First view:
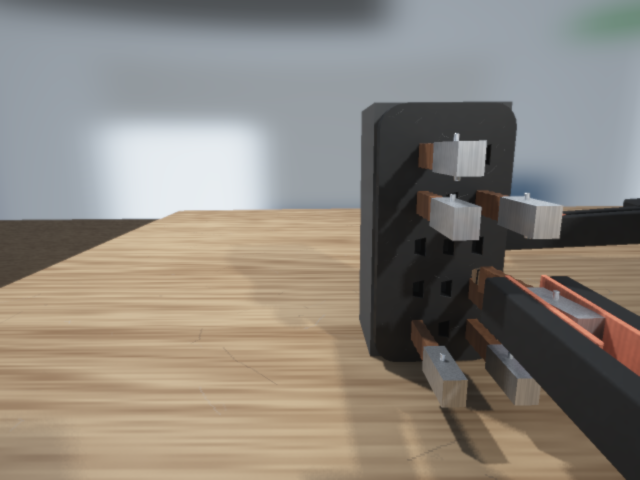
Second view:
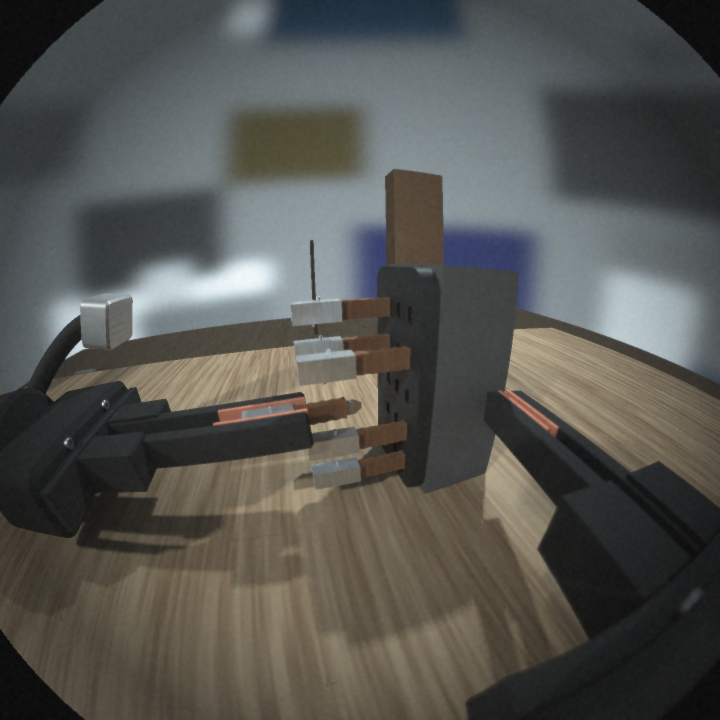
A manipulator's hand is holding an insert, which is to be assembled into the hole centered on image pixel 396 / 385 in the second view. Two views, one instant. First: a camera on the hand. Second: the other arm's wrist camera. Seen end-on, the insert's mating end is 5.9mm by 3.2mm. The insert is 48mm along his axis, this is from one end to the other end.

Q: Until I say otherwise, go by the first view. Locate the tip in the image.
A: (473, 272)
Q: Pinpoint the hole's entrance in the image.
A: (449, 246)
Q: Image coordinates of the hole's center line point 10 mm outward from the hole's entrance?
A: (459, 253)
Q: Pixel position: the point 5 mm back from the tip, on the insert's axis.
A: (481, 277)
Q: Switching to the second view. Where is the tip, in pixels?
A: (361, 404)
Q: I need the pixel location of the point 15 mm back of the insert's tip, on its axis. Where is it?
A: (325, 411)
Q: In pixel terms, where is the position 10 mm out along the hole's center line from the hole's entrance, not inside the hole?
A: (374, 389)
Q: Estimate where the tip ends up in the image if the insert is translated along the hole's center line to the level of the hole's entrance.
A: (398, 398)
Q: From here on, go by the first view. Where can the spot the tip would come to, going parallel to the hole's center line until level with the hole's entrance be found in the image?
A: (455, 258)
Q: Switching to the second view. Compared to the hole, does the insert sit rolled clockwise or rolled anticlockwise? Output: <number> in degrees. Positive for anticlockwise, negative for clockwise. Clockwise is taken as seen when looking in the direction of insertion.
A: -2.8
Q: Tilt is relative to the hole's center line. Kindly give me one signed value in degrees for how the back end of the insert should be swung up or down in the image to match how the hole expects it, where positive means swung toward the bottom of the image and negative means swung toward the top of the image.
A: -2.3°
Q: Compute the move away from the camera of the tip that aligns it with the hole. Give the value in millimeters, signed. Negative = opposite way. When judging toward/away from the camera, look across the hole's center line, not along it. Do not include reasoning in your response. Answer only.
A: 0
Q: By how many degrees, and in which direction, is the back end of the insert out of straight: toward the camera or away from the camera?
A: 6.1°, toward the camera
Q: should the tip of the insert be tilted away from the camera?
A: no
